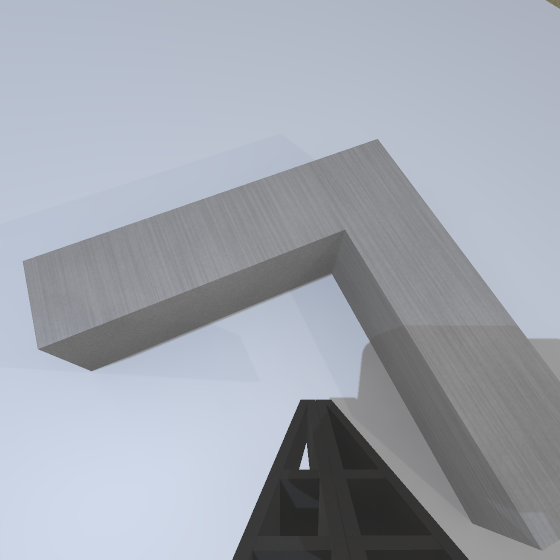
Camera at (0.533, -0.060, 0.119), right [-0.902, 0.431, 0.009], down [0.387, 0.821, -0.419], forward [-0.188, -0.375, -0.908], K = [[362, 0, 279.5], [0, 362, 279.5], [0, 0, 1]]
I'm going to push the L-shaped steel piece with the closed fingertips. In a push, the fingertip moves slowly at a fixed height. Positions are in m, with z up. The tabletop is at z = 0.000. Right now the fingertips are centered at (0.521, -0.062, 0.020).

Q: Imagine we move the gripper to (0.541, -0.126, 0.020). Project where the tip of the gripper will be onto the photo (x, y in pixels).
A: (163, 249)

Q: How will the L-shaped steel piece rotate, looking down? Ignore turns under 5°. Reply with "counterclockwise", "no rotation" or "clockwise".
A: clockwise

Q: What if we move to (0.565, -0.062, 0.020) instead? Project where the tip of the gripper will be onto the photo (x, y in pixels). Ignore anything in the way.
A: (151, 502)

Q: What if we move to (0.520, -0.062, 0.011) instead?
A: (317, 417)

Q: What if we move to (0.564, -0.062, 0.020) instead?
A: (152, 502)
